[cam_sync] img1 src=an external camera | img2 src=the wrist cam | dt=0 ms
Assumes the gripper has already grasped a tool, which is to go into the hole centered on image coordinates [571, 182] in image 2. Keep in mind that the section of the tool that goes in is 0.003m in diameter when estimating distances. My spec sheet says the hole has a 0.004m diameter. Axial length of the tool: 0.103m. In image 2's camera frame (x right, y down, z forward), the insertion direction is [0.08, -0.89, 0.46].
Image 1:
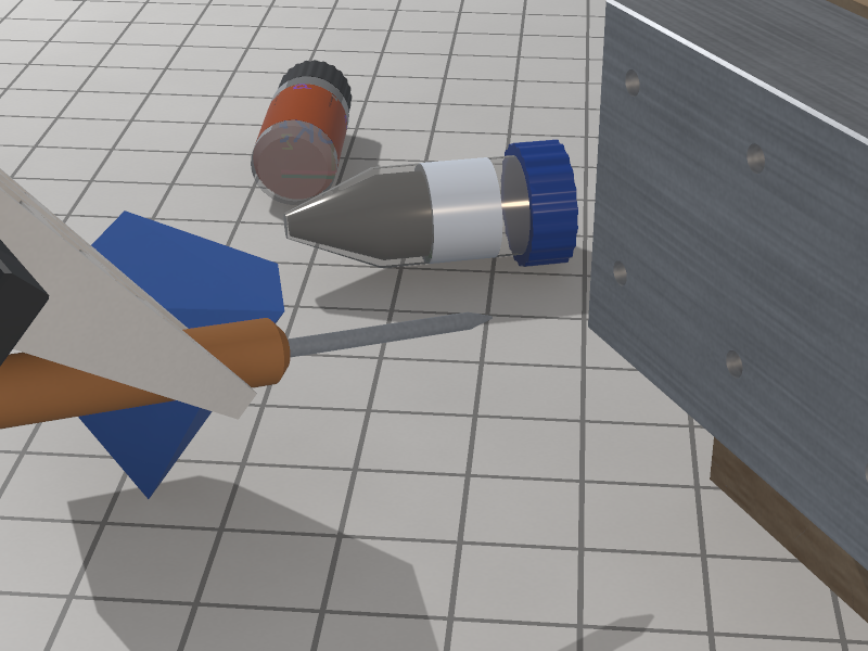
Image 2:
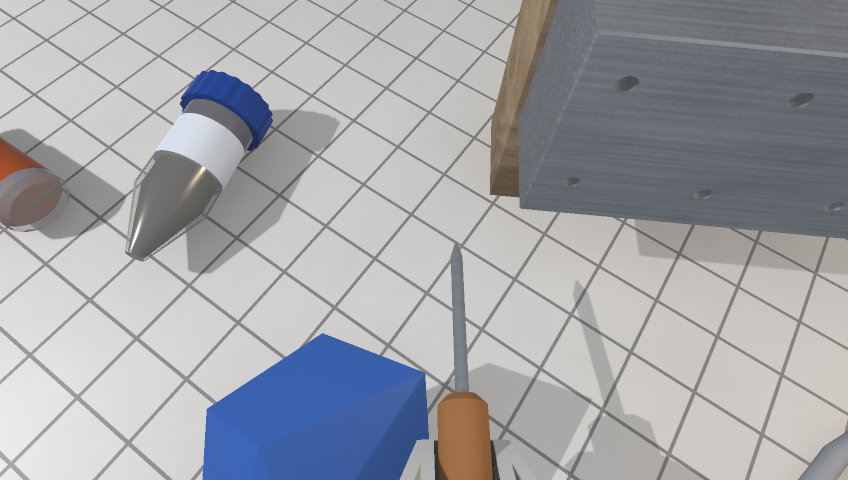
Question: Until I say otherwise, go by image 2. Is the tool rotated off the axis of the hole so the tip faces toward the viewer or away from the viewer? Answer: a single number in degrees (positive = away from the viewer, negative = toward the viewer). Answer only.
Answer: +5

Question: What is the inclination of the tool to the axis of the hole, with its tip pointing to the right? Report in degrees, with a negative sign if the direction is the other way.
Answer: -5

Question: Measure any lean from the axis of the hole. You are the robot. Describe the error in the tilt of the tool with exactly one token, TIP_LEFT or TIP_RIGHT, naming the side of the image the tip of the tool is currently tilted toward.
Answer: TIP_LEFT

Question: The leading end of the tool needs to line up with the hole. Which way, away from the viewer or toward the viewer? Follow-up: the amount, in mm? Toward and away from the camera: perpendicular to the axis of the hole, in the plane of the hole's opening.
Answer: Toward, 12.3 mm

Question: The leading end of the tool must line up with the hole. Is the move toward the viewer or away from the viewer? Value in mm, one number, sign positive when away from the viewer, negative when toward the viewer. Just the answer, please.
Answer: -12.3
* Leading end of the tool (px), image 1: (491, 317)
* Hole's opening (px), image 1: (620, 273)
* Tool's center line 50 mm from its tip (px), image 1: (218, 359)
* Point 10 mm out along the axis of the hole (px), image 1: (563, 285)
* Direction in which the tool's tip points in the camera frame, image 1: [0.87, -0.13, 0.48]
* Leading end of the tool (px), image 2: (455, 241)
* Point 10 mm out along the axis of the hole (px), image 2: (574, 219)
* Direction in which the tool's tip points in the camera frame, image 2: [0.00, -0.84, 0.55]
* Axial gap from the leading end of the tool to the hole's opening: 9.3 mm
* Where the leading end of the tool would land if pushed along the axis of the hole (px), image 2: (457, 210)
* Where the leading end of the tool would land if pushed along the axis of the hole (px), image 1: (539, 306)
